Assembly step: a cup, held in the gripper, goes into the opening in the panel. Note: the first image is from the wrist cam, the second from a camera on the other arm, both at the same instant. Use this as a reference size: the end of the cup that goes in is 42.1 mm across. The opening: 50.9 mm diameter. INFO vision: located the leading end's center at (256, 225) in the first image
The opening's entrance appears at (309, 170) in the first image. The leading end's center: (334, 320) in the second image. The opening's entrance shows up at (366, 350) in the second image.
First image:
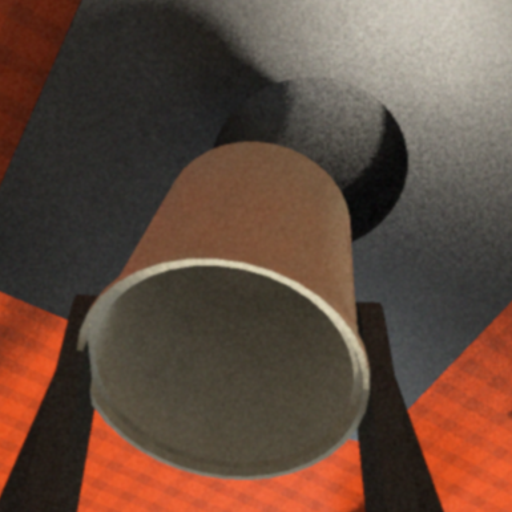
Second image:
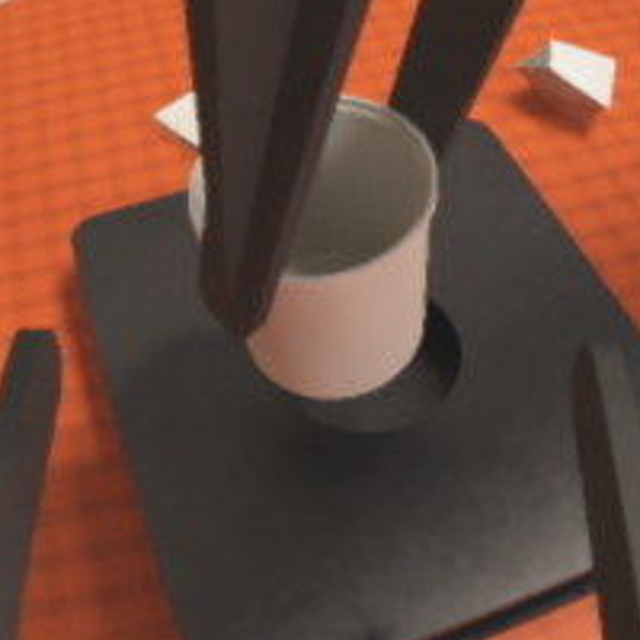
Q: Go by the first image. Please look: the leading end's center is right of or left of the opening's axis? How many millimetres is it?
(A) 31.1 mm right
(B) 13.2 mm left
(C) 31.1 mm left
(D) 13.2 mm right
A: B
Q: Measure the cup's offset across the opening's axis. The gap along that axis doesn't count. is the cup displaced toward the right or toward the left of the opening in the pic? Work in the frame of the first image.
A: toward the left
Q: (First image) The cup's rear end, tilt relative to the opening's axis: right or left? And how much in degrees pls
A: 6.1° left
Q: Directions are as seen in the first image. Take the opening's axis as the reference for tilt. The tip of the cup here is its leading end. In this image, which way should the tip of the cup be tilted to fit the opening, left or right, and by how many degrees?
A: Left, 6.1 degrees
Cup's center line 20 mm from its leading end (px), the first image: (244, 277)
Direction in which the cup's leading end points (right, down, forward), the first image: [0.12, -0.50, 0.85]
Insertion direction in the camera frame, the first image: [0.02, -0.51, 0.86]
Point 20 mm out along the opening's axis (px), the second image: (366, 302)
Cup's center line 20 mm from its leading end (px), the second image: (326, 270)
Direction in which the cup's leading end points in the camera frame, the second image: [0.07, 0.63, 0.77]
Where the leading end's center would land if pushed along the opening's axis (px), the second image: (336, 383)
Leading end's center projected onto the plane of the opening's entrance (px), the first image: (258, 172)
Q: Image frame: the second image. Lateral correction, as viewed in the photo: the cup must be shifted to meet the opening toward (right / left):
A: Right
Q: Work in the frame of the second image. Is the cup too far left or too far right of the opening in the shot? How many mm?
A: Left, 7.9 mm
